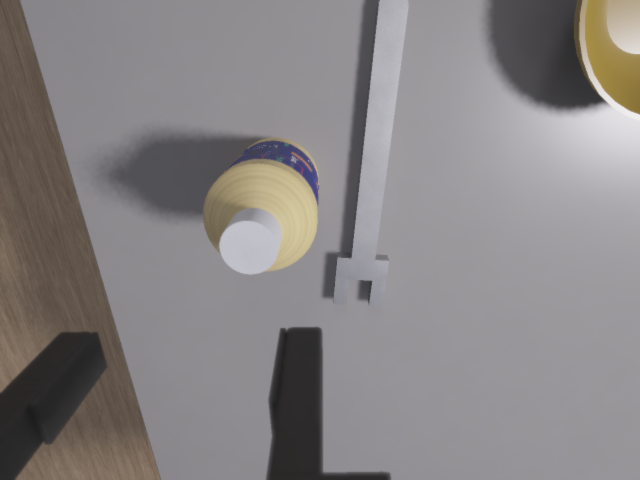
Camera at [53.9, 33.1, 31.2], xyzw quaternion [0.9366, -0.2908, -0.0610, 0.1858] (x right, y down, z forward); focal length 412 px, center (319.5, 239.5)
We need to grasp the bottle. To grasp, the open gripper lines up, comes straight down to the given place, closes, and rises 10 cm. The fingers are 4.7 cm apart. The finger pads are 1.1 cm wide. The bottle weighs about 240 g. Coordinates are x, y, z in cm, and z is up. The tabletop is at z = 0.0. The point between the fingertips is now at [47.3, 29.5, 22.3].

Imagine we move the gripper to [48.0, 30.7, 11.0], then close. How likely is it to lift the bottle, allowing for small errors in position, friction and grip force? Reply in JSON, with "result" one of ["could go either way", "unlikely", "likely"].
{"result": "unlikely"}

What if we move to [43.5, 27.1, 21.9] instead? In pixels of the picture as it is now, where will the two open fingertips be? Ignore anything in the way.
[81, 448] and [232, 446]

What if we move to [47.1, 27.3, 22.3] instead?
[155, 406] and [322, 403]

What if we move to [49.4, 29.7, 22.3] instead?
[157, 303] and [345, 299]
